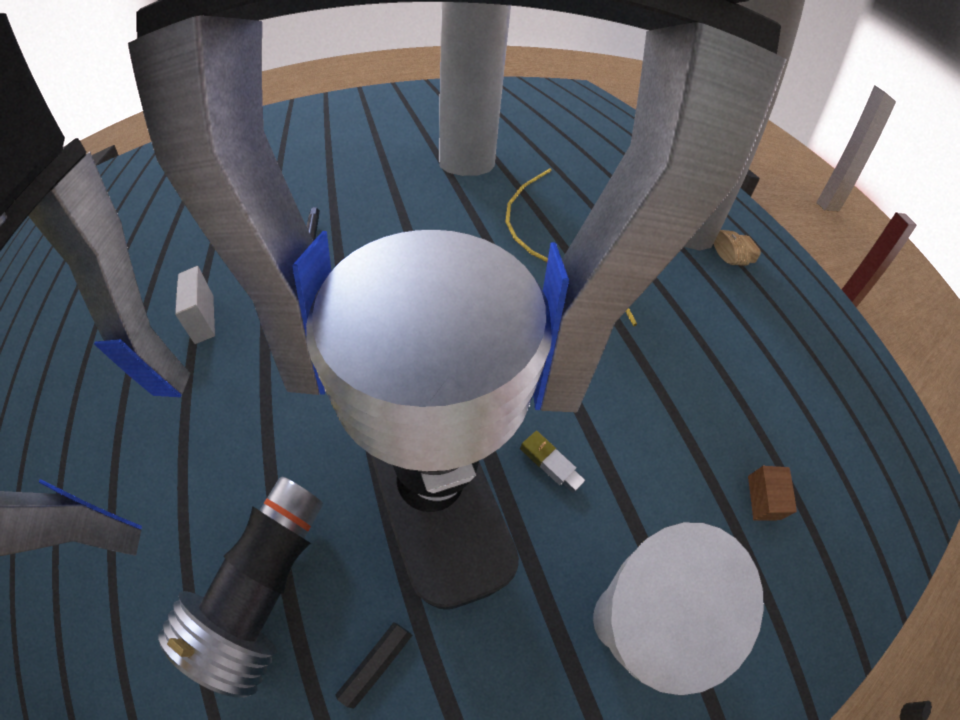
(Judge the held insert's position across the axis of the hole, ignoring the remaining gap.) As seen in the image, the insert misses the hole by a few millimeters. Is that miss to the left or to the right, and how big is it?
To the right, 2.7 mm

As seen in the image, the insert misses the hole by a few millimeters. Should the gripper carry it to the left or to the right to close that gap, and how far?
To the left, 2.7 mm

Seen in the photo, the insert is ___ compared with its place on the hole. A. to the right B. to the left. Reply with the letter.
A

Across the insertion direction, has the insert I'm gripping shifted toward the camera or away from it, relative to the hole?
It has shifted away from the camera.

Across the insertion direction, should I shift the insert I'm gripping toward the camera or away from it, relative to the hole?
I should shift it toward the camera.

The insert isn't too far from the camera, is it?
Yes, it is.
